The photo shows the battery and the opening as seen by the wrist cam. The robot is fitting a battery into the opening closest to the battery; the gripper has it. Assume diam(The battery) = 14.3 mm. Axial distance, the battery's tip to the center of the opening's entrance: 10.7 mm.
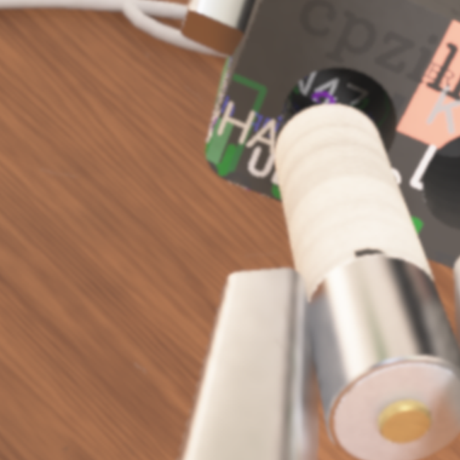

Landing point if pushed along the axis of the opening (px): (327, 119)

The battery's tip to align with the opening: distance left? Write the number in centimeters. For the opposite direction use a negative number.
-0.2

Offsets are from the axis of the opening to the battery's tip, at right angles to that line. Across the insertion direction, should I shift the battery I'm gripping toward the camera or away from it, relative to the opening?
I should shift it away from the camera.

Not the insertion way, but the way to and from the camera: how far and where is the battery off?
1 mm too close to the camera

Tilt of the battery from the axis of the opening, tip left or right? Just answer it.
Left

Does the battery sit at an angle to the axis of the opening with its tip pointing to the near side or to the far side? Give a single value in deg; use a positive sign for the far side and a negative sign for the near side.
-2.5

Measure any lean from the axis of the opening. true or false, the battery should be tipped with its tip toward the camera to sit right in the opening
false
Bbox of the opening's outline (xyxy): [280, 67, 397, 177]
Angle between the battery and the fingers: 8.2°
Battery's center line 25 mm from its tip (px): (358, 261)
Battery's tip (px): (328, 153)
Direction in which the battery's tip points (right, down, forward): [-0.18, -0.66, 0.73]
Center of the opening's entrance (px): (339, 124)
